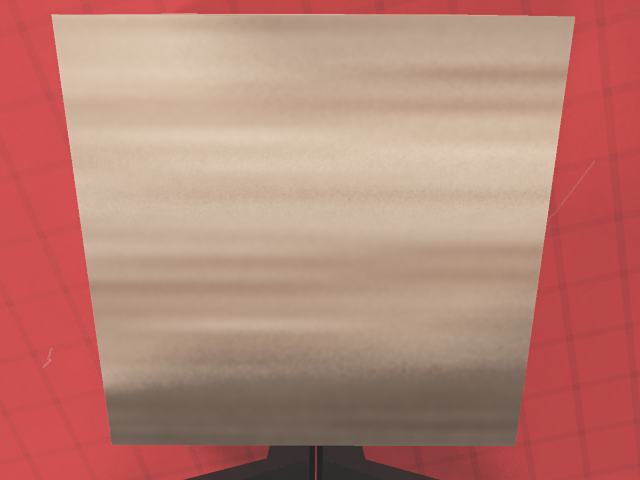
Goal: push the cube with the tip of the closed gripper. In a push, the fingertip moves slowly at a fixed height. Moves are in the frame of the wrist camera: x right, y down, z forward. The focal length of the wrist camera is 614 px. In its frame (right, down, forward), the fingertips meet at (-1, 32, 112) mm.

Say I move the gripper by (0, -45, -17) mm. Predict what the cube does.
It slides along with almost no turn.

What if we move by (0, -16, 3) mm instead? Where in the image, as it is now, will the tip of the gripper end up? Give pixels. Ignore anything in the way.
(316, 324)

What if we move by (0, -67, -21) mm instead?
(315, 5)
